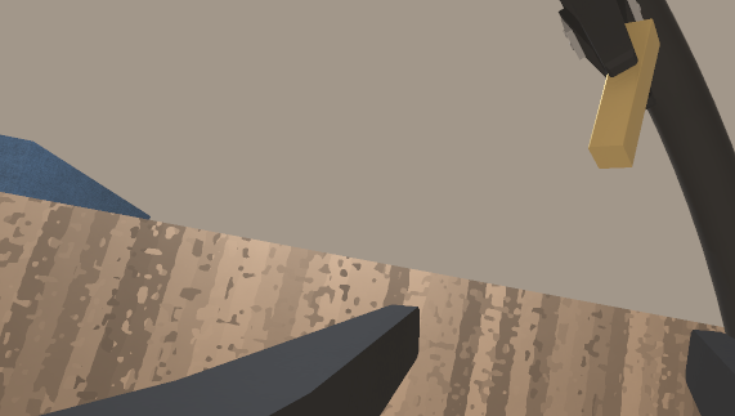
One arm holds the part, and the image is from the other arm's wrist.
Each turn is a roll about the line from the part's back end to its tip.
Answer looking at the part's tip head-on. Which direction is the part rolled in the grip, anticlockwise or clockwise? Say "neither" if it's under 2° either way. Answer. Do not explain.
clockwise
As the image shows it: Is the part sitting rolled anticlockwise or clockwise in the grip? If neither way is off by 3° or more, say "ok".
clockwise
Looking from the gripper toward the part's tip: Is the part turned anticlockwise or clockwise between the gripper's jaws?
anticlockwise
